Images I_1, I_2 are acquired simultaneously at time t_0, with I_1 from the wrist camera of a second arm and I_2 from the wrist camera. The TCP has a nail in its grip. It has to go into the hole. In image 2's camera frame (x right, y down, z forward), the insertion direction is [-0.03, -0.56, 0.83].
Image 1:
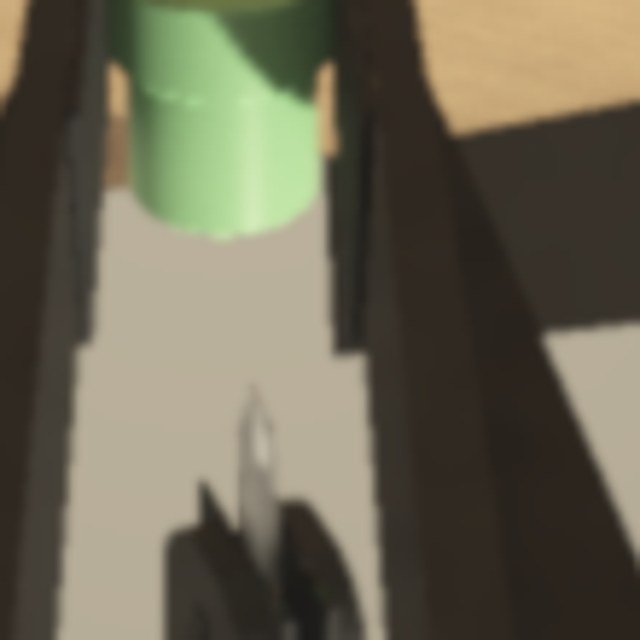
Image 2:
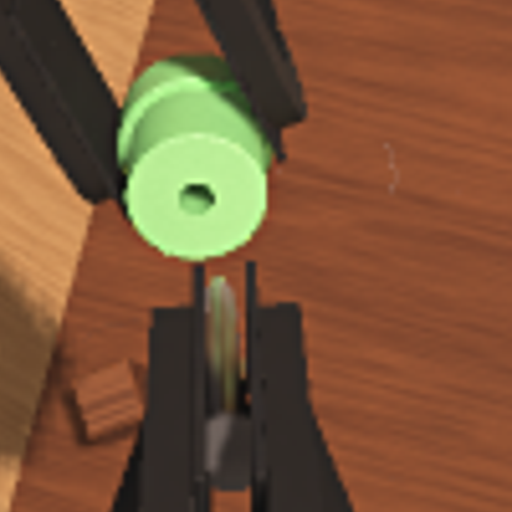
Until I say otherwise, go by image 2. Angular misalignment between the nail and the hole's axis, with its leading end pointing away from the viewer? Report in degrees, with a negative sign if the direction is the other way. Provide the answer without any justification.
5
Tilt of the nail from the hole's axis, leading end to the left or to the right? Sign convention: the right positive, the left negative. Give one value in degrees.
-1
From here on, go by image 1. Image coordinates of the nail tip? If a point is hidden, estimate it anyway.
(251, 384)
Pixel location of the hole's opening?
(223, 185)
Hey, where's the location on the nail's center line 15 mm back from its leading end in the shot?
(260, 502)
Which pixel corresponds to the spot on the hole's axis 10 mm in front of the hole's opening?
(224, 272)
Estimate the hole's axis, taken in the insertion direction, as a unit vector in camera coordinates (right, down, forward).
[-0.01, -0.89, -0.45]
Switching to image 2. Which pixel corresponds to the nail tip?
(216, 278)
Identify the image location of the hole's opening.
(196, 199)
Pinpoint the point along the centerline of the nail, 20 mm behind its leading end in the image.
(223, 358)
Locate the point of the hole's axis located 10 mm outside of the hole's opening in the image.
(197, 236)
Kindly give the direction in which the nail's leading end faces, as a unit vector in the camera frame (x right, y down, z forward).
[-0.05, -0.48, 0.87]
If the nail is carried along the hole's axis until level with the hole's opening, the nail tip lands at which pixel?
(213, 186)
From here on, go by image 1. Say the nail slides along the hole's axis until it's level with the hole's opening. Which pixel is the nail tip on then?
(251, 188)
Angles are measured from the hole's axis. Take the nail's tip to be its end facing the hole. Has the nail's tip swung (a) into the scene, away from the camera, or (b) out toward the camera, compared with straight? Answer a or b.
a
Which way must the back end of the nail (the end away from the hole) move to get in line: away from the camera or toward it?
Away from the camera
